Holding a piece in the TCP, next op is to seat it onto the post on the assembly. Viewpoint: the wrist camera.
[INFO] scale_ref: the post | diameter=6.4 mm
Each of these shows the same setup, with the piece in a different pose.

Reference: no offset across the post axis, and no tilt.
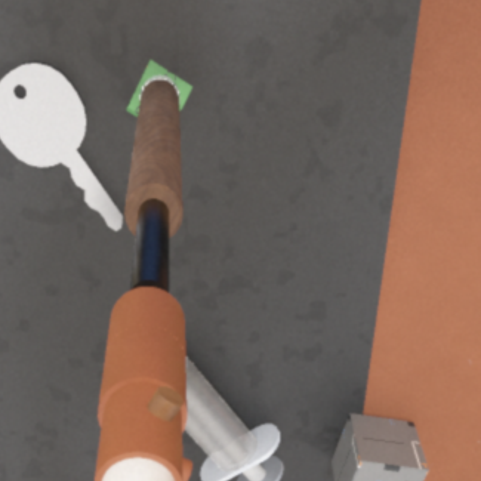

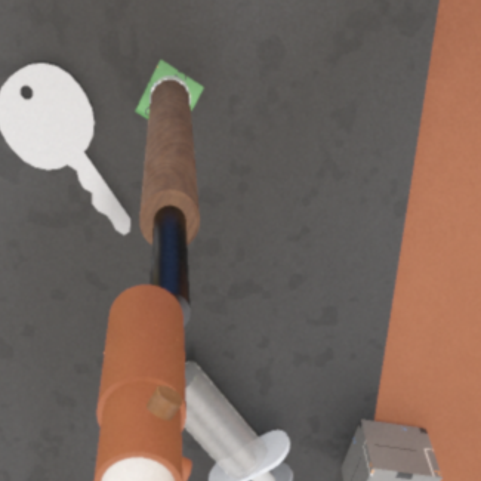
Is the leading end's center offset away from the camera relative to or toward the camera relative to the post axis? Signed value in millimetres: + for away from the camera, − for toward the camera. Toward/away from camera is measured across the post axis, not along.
0.6
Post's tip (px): [169, 313]
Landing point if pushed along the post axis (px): [146, 315]
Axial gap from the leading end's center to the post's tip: 1.3 mm

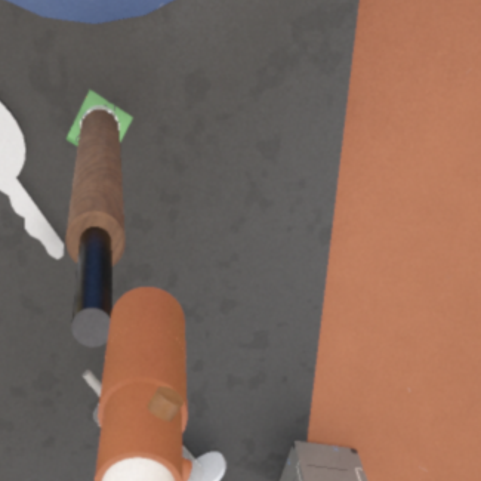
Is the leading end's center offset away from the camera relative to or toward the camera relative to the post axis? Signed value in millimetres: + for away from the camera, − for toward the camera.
-1.8
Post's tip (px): [92, 327]
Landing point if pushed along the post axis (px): [147, 315]
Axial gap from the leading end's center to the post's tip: 2.1 mm

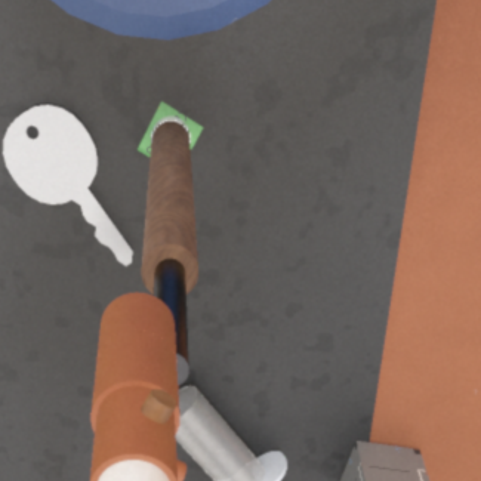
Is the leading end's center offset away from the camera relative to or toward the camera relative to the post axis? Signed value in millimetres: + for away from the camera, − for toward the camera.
-8.7
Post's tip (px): [169, 370]
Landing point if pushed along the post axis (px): [138, 318]
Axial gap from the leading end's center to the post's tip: 2.8 mm

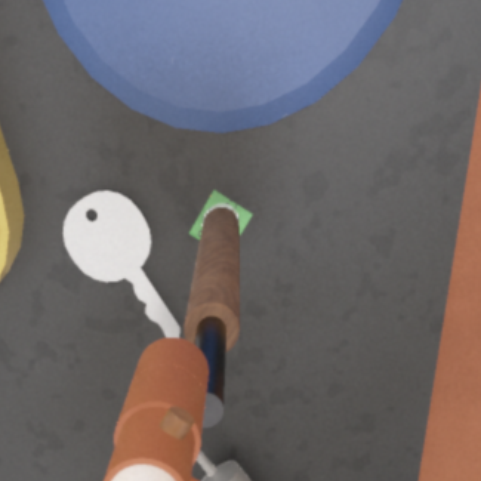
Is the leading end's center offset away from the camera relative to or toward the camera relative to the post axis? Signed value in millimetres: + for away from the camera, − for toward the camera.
-6.8
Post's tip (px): [204, 410]
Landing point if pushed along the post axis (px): [174, 366]
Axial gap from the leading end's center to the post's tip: 2.0 mm

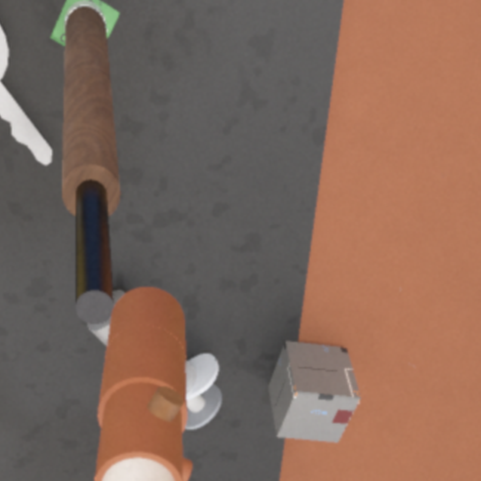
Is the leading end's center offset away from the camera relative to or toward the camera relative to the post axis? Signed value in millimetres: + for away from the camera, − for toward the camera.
-4.3
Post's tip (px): [94, 307]
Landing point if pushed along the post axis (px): [143, 281]
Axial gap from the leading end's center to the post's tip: 11.0 mm
